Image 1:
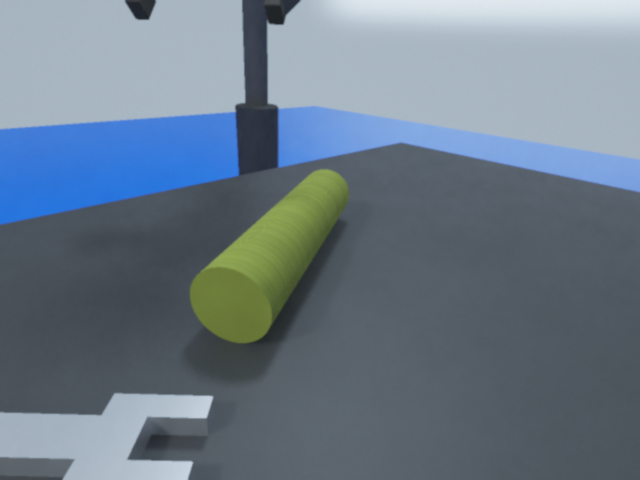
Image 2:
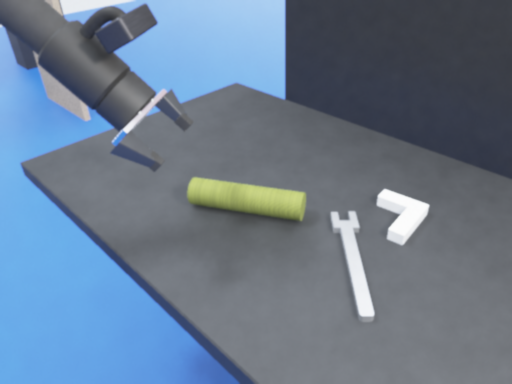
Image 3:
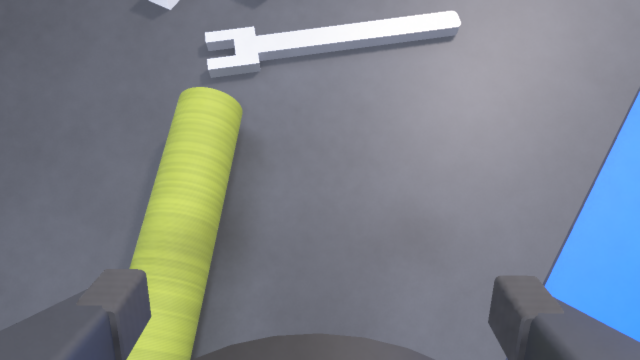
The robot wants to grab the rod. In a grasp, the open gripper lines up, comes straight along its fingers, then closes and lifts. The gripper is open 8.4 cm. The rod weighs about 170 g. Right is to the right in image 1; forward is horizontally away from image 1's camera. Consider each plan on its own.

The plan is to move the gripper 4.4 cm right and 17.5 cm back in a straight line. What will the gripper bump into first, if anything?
Nothing

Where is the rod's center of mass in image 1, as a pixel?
[292, 232]

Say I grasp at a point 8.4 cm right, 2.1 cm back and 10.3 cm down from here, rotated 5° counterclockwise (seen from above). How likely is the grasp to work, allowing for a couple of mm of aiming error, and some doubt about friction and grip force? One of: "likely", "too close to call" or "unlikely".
unlikely

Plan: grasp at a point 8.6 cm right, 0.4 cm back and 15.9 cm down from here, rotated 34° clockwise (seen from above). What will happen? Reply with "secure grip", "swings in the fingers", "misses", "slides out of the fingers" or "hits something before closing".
hits something before closing

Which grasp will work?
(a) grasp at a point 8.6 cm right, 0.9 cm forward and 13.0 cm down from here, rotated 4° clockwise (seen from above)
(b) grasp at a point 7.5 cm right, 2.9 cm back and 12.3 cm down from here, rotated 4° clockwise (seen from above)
(b)

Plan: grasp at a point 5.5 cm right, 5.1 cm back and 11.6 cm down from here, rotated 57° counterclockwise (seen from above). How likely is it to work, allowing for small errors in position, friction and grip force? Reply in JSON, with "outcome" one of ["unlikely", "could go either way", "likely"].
{"outcome": "unlikely"}

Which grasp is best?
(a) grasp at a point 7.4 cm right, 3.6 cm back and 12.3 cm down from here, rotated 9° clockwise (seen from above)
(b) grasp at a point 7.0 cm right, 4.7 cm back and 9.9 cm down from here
(a)
